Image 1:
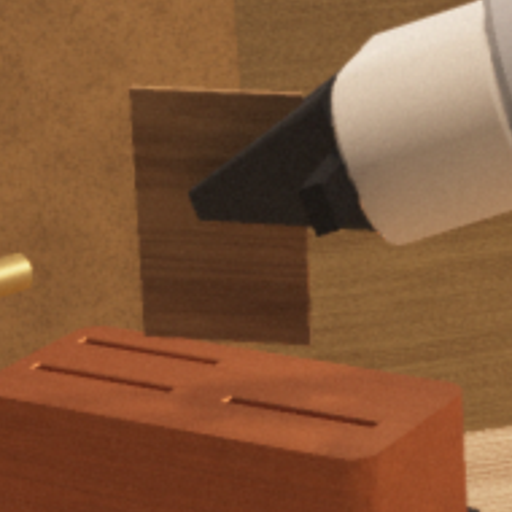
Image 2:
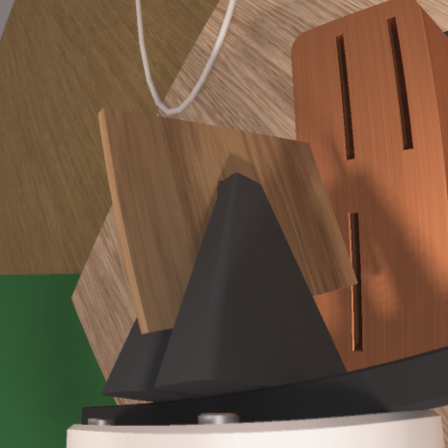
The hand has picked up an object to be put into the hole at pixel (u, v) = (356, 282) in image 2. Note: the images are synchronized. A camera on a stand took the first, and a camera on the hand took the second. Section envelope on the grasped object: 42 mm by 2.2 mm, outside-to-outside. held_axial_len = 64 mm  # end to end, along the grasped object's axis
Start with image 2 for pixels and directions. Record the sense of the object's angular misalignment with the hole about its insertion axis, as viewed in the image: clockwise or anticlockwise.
anticlockwise

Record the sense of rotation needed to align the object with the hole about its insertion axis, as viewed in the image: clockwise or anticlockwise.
clockwise

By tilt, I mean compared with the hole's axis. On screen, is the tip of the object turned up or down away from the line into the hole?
up

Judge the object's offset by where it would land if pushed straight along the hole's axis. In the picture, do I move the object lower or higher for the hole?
Move it lower in the picture.

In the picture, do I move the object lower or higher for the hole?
Move it lower in the picture.
